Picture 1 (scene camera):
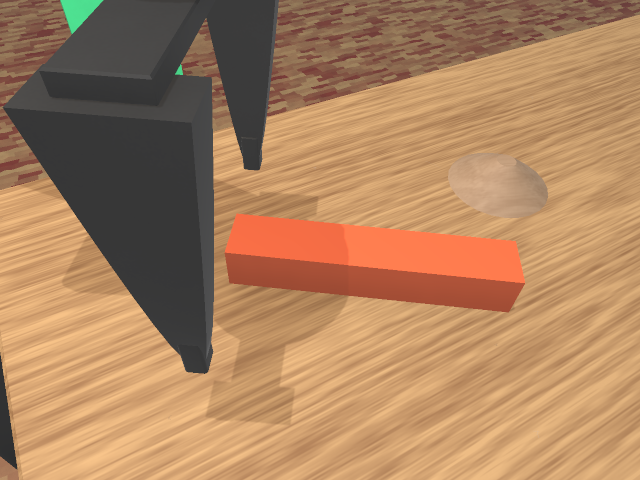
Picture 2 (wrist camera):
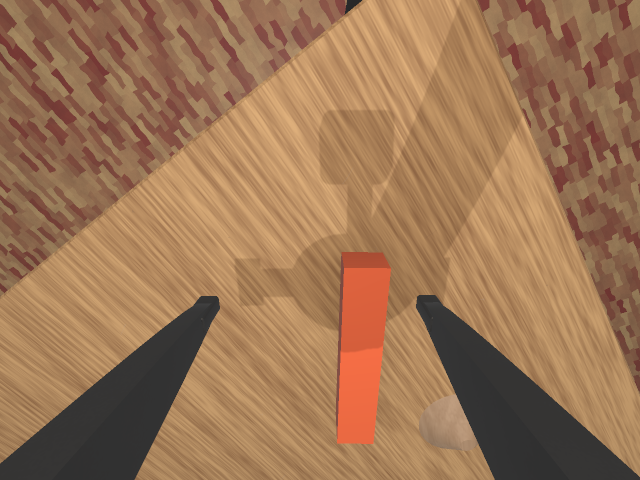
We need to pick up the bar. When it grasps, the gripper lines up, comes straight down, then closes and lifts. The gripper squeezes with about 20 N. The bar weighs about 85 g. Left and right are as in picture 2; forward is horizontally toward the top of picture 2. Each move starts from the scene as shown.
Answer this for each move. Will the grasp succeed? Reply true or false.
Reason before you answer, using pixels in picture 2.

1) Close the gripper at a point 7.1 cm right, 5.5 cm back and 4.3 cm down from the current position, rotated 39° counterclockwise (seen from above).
Open fingertips: (362, 372) and (481, 298)
Their height above the table: 0.5 cm
Way in: a finger hits the bar at (353, 398).
Answer: false

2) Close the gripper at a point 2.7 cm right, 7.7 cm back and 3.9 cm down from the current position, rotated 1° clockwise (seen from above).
Open fingertips: (287, 365) and (424, 367)
Their height above the table: 0.9 cm
Way in: clear.
The fingers overlap it by 1.6 cm from their tips.
Width at the pads: 2.6 cm
Once gripped, the pads press on it head-on.
Weight: about 85 g
Center of mass: (358, 353), 1.4 cm horizontally from the middle of where it's gripped
The pads can hold that.
Answer: true

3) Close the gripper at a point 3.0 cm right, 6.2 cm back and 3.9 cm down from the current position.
Open fingertips: (291, 348) and (431, 348)
Their height above the table: 0.8 cm
Way in: clear.
The fingers overlap it by 1.6 cm from their tips.
Width at the pads: 2.6 cm
Once gripped, the pads press on it head-on.
Weight: about 85 g
Center of mass: (358, 353), 0.1 cm horizontally from the middle of where it's gripped
The pads can hold that.
Answer: true

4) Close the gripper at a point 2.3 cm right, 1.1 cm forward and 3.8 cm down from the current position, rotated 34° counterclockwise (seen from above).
Open fingertips: (291, 293) and (427, 208)
Their height above the table: 0.9 cm
Way in: clear.
The fingers overlap it by 1.5 cm from their tips.
They meet a corner or a slope.
That's too steep for friction to hold.
Answer: false

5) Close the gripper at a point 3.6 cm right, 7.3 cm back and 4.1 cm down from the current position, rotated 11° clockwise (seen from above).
Open fingertips: (300, 348) and (434, 369)
Their height above the table: 0.6 cm
Way in: clear.
The fingers overlap it by 1.8 cm from their tips.
Width at the pads: 2.8 cm
Once gripped, the pads press on it about 10° from head-on.
Weight: about 85 g
Center of mass: (358, 353), 0.8 cm horizontally from the middle of where it's gripped
The pads can hold that.
Answer: true

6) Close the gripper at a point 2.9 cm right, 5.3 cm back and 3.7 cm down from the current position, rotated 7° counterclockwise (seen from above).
Open fingertips: (289, 346) and (432, 332)
Their height above the table: 1.0 cm
Way in: clear.
The fingers overlap it by 1.4 cm from their tips.
Width at the pads: 2.7 cm
Once gripped, the pads press on it about 5° from head-on.
Weight: about 85 g
Center of mass: (358, 353), 1.0 cm horizontally from the middle of where it's gripped
The pads can hold that.
Answer: true
